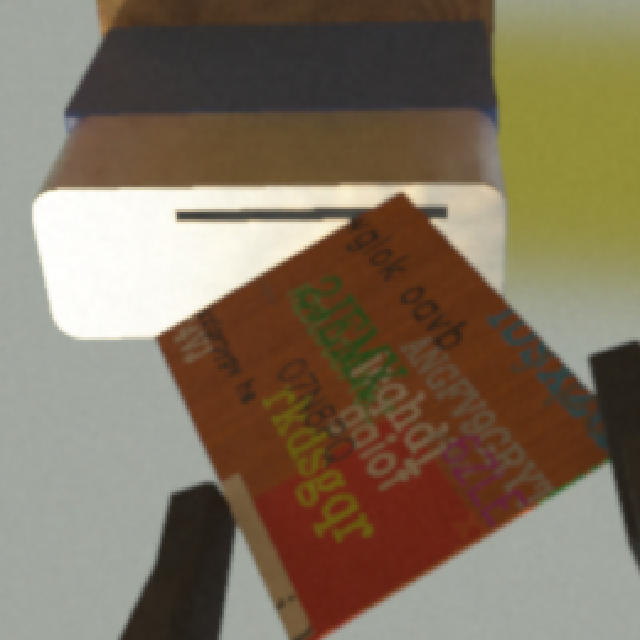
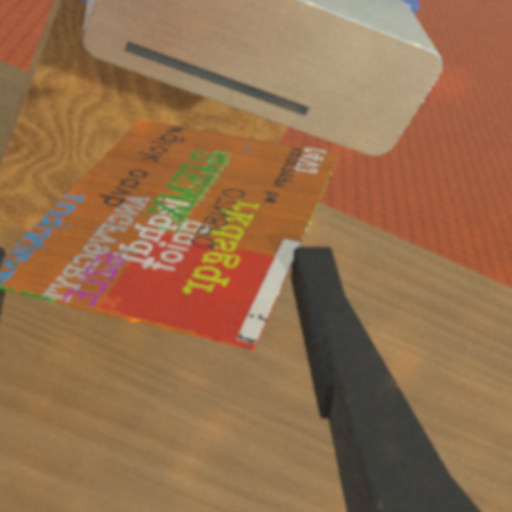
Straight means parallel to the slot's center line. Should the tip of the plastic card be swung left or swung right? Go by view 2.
It should be swung left.
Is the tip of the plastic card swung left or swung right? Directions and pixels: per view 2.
It's swung right.
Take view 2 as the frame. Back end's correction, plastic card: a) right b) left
a
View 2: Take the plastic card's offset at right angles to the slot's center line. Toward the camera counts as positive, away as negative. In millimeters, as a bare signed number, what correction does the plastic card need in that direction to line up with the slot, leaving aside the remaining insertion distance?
4.8
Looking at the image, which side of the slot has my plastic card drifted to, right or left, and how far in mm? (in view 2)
Right, 2.2 mm
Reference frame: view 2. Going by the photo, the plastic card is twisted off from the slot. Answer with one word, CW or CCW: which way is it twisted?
CCW
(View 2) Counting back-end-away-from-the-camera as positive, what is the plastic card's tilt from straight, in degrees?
-11 degrees
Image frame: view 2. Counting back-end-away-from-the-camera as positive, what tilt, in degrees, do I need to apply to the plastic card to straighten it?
11 degrees
